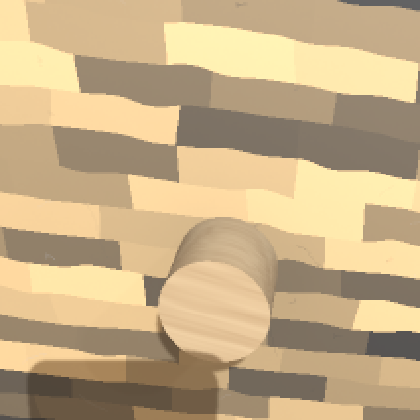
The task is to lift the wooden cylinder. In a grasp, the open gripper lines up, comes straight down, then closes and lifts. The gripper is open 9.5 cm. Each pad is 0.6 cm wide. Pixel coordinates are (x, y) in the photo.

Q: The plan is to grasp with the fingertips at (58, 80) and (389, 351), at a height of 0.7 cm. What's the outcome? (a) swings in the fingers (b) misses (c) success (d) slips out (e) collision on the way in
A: d
